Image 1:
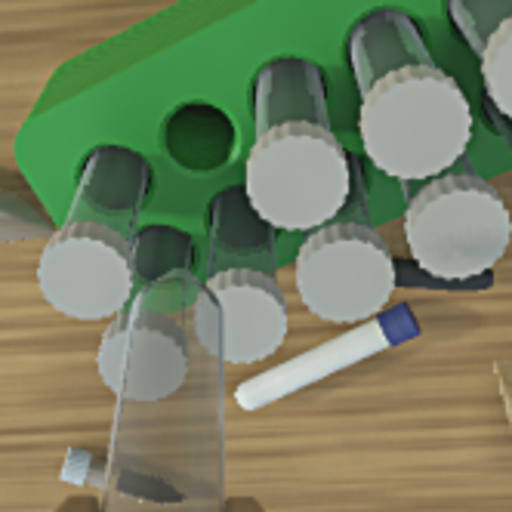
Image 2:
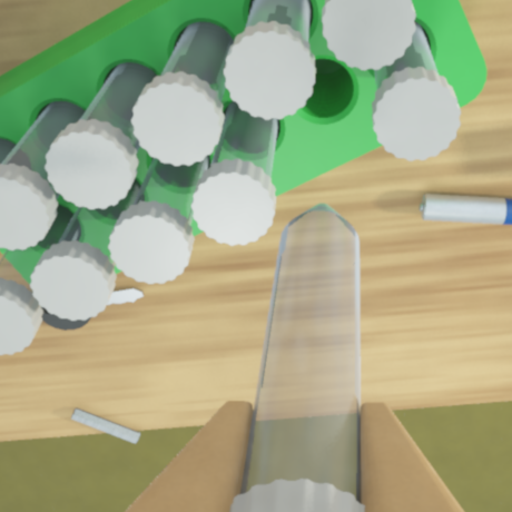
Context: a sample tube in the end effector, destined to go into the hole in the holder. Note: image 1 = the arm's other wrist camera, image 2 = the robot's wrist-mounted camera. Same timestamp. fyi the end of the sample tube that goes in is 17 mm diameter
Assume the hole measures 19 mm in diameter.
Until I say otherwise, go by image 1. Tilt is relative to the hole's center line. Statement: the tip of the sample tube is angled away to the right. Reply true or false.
false
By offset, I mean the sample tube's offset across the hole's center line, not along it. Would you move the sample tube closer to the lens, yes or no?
No
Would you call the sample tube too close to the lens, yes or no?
Yes
